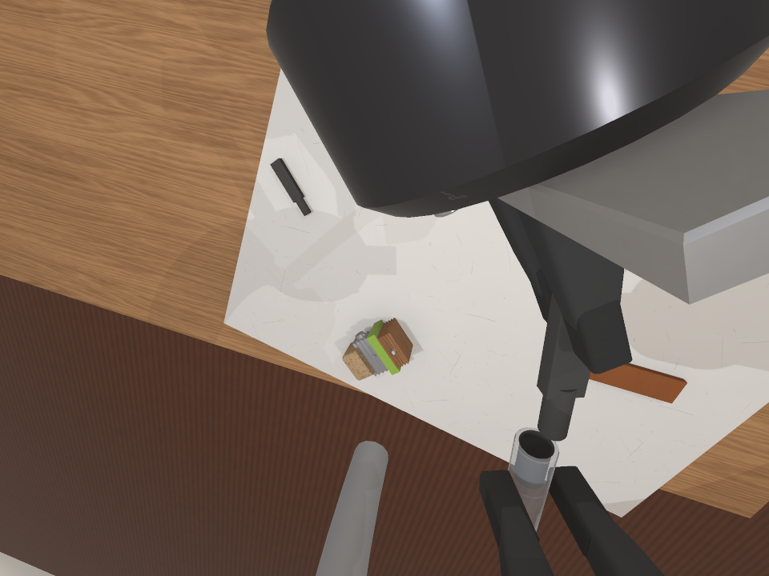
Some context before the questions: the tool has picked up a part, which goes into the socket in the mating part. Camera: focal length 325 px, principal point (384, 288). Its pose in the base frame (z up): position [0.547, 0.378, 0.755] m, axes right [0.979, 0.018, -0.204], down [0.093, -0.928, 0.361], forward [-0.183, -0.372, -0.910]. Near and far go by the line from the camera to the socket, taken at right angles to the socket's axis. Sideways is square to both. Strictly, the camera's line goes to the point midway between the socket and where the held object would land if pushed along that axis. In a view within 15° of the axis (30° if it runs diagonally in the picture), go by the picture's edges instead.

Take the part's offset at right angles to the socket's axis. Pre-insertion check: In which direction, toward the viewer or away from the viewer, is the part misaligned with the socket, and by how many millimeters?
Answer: Away from the viewer, 2.9 mm
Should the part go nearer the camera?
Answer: Yes
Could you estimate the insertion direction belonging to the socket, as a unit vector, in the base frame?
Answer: [0.04, -0.99, -0.09]
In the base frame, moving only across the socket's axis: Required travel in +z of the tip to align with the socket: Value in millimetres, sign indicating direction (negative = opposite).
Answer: 1.6
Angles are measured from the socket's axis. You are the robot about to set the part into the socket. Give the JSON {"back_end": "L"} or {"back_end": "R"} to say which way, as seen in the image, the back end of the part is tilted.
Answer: {"back_end": "L"}
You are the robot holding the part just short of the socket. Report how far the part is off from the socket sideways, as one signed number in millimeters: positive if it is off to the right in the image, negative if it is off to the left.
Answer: +3.1 mm
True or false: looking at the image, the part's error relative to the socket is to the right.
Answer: True
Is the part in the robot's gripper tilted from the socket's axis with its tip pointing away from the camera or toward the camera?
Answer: Toward
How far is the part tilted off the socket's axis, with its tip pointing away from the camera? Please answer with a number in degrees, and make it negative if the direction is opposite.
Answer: -3
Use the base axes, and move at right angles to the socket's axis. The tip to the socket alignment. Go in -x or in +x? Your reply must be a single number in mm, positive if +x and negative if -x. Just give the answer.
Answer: -3.9
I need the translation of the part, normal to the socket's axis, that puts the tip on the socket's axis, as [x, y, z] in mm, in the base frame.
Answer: [-3.9, -0.3, 1.6]
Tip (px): (551, 430)
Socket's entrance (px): (536, 443)
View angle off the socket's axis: 42°
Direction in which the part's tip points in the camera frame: [0.05, 0.92, 0.39]
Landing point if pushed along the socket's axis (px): (549, 441)
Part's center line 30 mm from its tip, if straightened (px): (573, 350)
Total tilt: 4°
